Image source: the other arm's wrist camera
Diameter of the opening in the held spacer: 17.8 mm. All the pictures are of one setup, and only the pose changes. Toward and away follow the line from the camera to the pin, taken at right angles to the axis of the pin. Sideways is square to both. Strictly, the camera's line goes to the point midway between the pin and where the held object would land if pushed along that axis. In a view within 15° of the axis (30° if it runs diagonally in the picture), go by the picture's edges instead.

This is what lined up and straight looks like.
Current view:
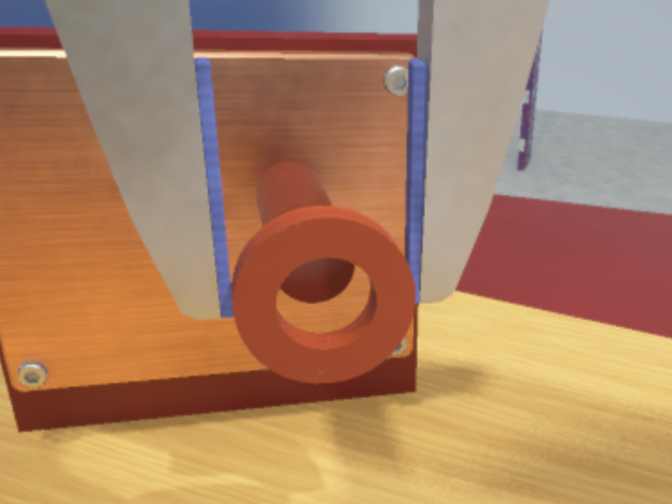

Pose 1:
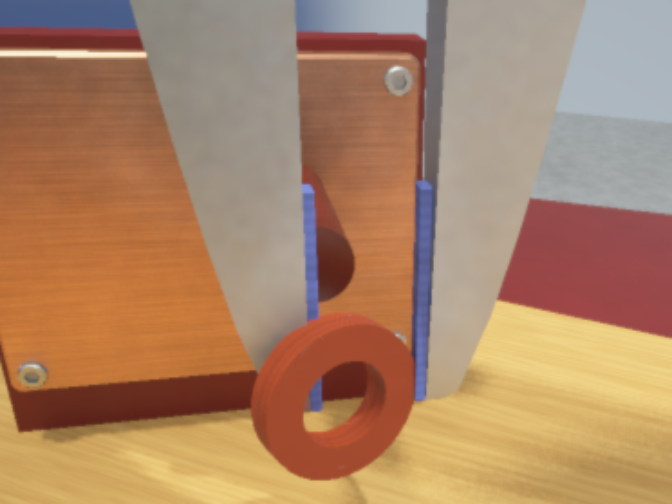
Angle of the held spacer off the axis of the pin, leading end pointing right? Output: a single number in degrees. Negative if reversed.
-21
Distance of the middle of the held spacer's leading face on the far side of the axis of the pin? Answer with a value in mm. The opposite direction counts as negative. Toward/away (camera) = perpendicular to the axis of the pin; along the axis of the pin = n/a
19.2
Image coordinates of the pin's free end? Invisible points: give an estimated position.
(314, 265)
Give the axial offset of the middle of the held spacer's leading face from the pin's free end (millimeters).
14.7 mm

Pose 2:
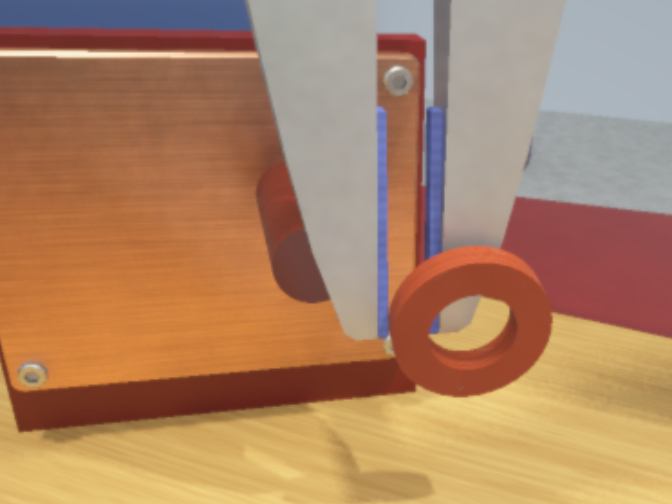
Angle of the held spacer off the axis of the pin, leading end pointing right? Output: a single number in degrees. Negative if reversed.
7
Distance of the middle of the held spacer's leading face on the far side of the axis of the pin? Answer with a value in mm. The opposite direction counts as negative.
21.0
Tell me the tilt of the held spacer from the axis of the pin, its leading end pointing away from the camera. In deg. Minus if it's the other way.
-6
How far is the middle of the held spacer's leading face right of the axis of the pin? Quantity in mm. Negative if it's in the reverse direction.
22.6
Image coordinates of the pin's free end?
(314, 265)
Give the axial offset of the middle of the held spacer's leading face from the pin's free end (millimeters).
7.5 mm

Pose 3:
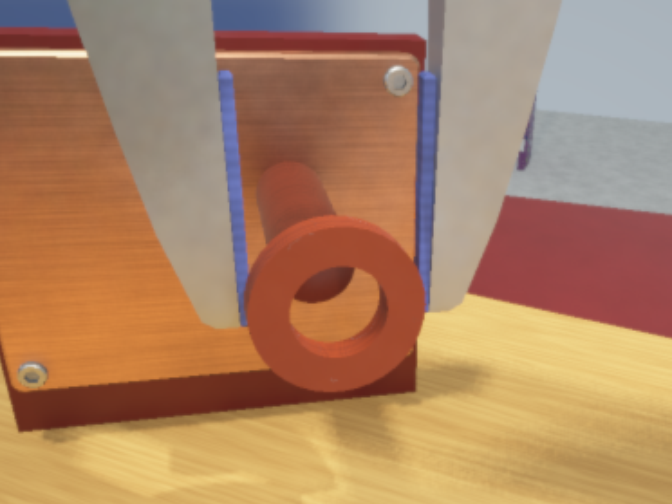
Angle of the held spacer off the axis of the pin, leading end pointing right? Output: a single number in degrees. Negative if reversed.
-3
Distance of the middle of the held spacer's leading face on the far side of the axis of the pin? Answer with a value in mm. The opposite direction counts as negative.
2.5
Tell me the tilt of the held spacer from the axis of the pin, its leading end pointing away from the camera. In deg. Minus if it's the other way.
1
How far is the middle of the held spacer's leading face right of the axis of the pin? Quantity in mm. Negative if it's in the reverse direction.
1.3
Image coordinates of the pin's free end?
(314, 265)
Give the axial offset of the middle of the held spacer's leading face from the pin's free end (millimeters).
11.3 mm

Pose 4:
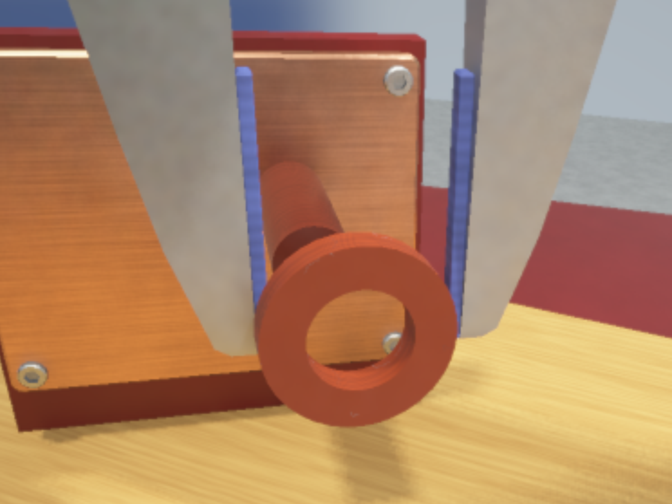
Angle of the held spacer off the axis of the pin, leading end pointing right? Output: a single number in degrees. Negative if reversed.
-3
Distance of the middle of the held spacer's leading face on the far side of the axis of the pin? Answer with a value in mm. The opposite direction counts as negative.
-0.9
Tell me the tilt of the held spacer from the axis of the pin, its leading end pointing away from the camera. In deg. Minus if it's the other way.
-1
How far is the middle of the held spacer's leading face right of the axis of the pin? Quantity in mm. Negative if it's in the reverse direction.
3.0
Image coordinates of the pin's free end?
(314, 265)
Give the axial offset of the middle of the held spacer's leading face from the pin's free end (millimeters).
29.6 mm

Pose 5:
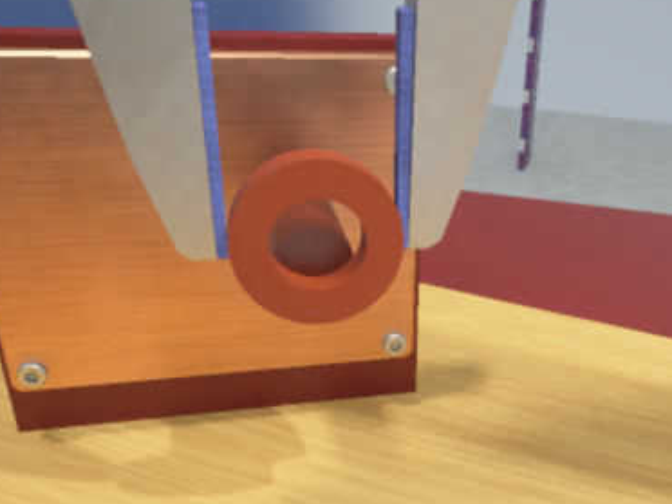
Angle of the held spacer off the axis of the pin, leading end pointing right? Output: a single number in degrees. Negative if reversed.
1
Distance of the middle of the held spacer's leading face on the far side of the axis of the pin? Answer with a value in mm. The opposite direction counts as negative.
-6.4
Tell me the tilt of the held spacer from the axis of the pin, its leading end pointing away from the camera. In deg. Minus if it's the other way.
0
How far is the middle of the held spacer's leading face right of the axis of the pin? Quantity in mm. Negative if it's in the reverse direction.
2.2
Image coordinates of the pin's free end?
(314, 265)
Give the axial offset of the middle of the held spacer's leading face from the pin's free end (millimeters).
0.5 mm

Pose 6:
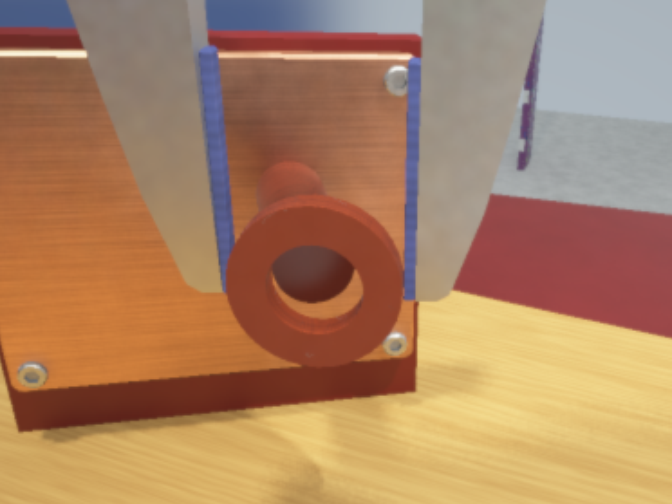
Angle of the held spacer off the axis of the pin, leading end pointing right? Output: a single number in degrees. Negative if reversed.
15
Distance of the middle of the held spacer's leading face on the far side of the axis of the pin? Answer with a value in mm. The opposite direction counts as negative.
0.1
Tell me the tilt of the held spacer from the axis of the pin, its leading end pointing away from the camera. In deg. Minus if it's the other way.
4
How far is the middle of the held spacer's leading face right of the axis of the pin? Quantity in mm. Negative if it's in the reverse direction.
0.3
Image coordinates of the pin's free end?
(314, 265)
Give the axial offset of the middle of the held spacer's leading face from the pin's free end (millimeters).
5.3 mm

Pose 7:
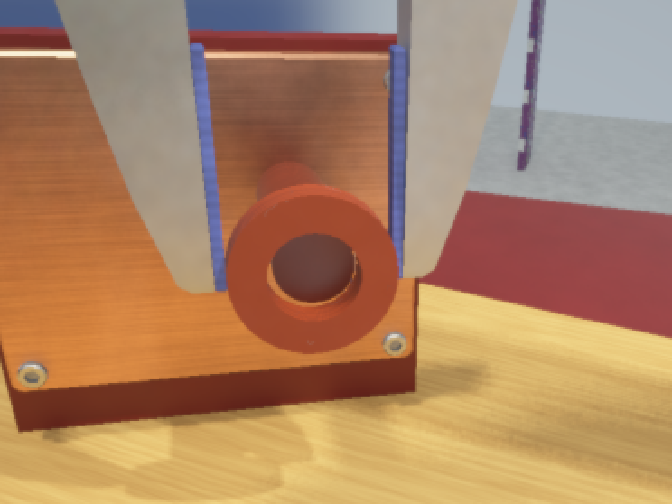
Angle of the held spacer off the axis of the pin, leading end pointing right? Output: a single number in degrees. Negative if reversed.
0
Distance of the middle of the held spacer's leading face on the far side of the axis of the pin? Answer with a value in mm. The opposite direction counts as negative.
-0.4
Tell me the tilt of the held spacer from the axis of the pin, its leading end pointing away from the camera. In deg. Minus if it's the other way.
0
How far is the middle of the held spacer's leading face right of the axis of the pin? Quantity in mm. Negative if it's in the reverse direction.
-0.5
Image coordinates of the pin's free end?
(314, 265)
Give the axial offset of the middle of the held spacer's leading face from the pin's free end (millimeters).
0.2 mm
